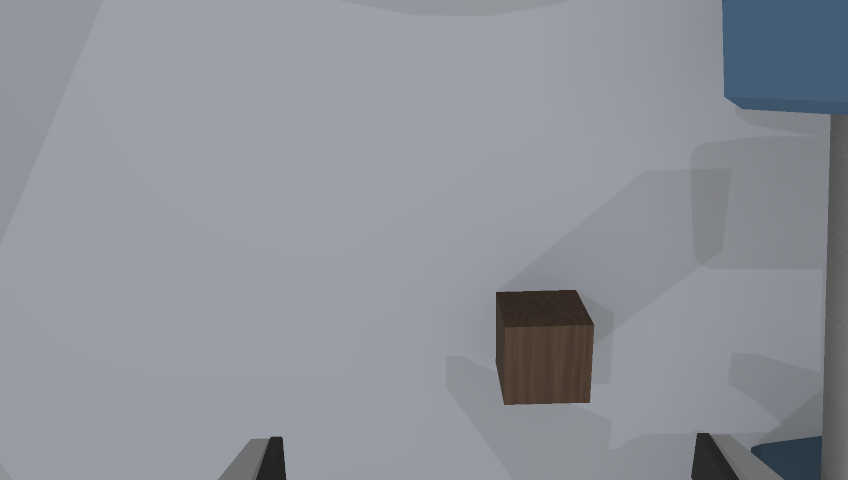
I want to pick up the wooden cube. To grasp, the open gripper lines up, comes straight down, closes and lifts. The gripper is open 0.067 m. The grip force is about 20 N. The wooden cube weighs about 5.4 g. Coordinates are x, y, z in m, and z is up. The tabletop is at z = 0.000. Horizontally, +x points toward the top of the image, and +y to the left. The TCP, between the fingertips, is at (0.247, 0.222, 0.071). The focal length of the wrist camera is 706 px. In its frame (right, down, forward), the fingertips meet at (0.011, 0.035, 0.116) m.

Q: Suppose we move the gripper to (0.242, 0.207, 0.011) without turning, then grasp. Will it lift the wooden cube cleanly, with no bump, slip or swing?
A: Yes

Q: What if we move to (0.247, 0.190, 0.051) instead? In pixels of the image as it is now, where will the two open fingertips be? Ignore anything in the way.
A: (468, 391) and (817, 388)

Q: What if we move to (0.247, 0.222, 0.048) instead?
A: (307, 383) and (649, 380)

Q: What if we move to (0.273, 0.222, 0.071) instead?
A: (273, 312) and (714, 308)

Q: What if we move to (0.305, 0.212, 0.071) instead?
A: (325, 106) and (812, 102)

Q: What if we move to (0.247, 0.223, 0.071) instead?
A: (279, 457) and (687, 454)

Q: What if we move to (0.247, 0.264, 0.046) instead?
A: (92, 378) and (431, 375)
